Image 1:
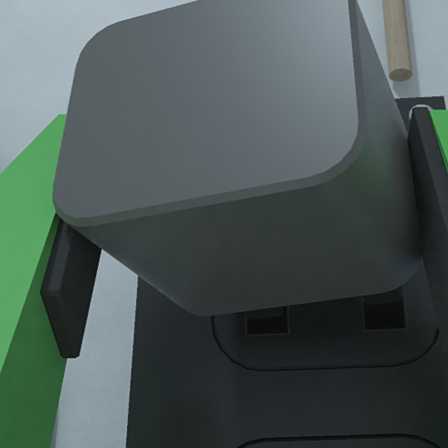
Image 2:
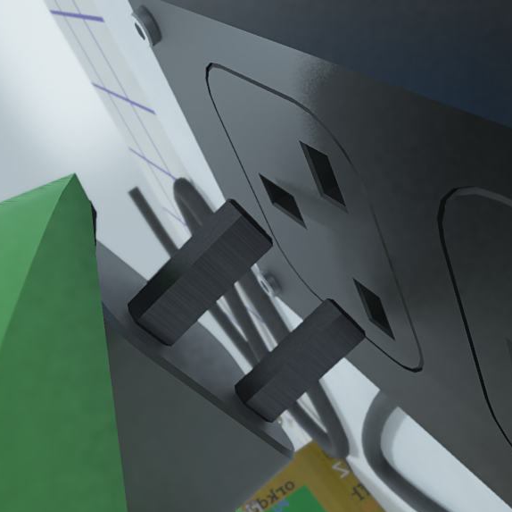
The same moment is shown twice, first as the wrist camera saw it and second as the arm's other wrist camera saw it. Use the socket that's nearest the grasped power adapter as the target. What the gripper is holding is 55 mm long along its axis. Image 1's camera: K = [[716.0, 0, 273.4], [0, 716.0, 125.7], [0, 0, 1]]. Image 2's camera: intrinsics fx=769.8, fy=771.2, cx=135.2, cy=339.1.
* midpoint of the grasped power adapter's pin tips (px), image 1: [322, 251]
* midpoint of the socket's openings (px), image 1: [322, 267]
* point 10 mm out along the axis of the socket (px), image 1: [322, 250]
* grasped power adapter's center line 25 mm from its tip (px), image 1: [278, 191]
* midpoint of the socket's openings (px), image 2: [310, 220]
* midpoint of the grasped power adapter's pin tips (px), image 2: [272, 237]
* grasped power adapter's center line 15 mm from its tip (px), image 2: [193, 315]
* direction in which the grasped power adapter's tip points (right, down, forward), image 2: [0.69, -0.69, -0.22]
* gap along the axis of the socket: 5.3 mm
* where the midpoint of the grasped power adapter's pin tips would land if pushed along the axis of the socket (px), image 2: [304, 215]
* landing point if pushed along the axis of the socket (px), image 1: [322, 260]
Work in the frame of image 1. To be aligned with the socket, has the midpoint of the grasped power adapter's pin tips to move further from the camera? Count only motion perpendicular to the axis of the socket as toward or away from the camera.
no
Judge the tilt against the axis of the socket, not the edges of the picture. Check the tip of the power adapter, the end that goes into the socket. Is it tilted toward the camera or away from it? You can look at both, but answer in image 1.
Toward the camera
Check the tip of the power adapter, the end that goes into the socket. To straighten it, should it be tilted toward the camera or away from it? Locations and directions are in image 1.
Away from it
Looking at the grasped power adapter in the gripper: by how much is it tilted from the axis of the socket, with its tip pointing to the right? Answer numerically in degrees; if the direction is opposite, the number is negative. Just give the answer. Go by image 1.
17
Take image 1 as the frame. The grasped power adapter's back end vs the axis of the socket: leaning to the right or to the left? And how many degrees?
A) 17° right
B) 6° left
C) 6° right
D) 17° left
D
